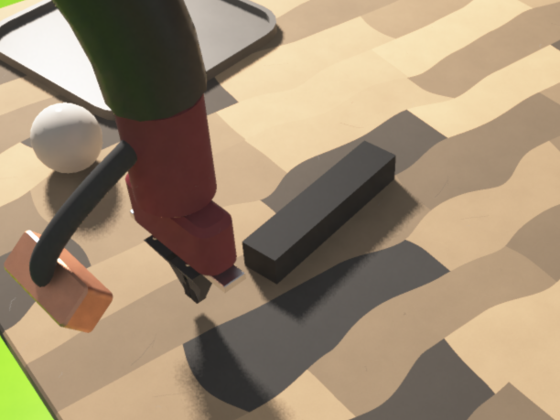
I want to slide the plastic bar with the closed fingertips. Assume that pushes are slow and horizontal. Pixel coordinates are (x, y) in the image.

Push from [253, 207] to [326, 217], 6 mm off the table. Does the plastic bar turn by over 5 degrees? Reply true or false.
true
